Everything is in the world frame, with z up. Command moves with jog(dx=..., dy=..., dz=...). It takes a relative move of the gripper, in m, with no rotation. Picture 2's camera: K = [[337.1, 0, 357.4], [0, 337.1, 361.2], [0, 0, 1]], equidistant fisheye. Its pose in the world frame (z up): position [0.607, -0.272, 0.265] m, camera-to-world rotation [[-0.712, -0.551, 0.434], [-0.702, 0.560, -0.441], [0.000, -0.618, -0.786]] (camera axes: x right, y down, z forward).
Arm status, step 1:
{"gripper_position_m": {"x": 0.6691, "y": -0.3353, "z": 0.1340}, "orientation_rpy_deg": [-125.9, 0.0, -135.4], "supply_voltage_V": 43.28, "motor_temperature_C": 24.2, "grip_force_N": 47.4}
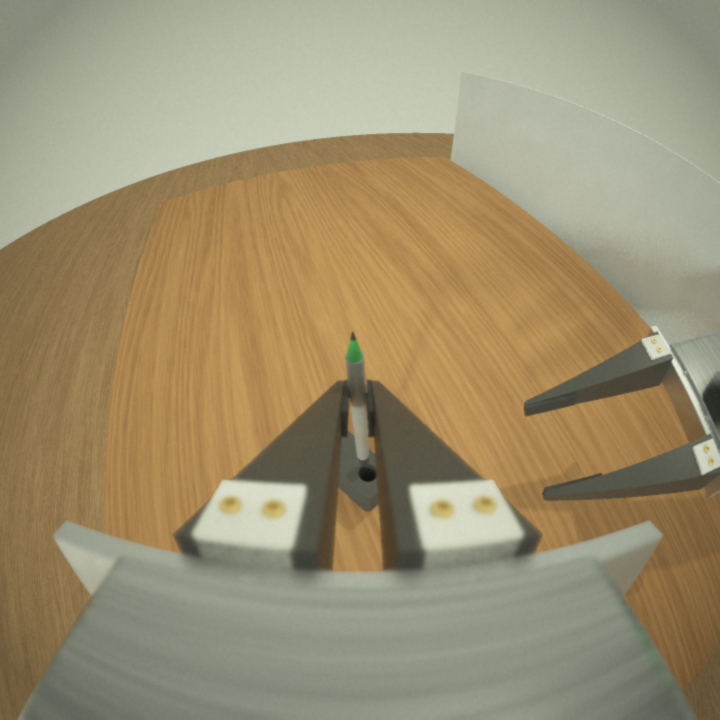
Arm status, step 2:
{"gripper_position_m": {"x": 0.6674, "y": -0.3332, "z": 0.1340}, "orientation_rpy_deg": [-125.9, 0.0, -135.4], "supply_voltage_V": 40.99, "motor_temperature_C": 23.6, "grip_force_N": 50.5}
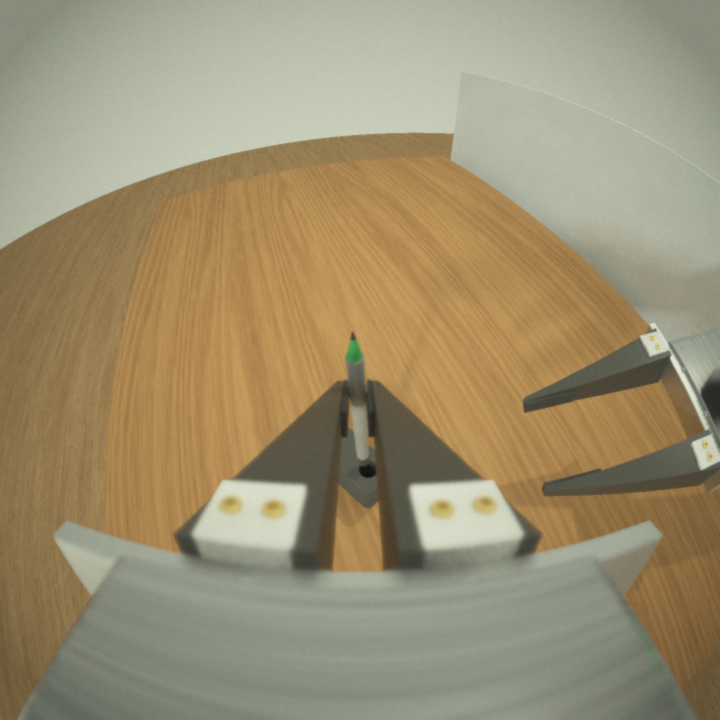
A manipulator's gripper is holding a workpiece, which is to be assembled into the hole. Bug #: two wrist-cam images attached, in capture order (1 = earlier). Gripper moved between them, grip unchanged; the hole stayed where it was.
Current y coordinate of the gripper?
-0.3332 m
